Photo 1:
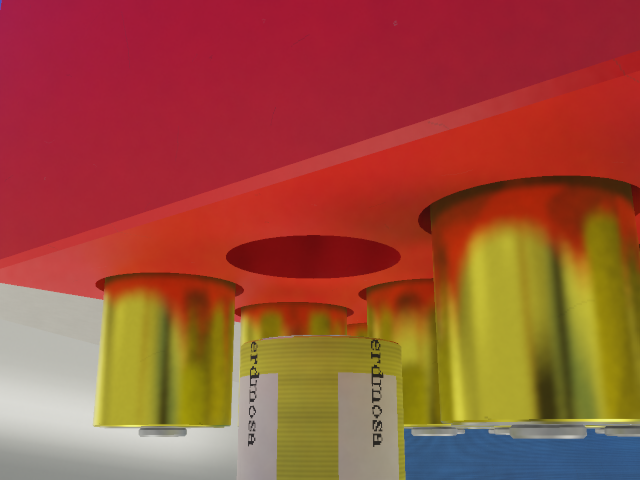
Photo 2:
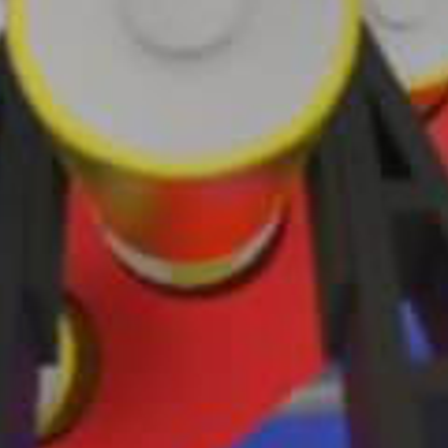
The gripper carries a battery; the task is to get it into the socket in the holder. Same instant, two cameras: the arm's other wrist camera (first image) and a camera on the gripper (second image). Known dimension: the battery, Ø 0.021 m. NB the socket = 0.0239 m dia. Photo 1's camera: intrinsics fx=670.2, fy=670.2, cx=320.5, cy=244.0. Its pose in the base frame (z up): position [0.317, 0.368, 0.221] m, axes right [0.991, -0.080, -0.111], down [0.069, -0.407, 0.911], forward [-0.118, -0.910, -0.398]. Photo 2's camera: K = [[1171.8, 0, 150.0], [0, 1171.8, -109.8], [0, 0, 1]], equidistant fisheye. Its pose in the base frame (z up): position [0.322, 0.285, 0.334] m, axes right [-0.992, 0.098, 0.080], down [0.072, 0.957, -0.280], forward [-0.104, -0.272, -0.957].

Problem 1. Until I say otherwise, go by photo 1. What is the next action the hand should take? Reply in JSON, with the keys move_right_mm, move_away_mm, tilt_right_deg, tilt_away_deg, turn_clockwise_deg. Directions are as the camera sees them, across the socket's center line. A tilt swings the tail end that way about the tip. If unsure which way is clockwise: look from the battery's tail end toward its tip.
{"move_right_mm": -1.0, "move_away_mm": 0.5, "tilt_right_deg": 0, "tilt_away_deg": 0, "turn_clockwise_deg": 0}
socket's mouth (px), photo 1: (313, 259)
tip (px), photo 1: (321, 344)
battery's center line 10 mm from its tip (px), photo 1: (321, 423)
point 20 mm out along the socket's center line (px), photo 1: (313, 409)
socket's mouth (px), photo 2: (195, 207)
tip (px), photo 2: (186, 196)
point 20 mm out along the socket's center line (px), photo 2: (195, 179)
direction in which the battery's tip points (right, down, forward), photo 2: [0.03, 0.41, 0.91]
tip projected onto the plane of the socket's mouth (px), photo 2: (187, 210)
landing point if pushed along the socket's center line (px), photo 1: (320, 258)
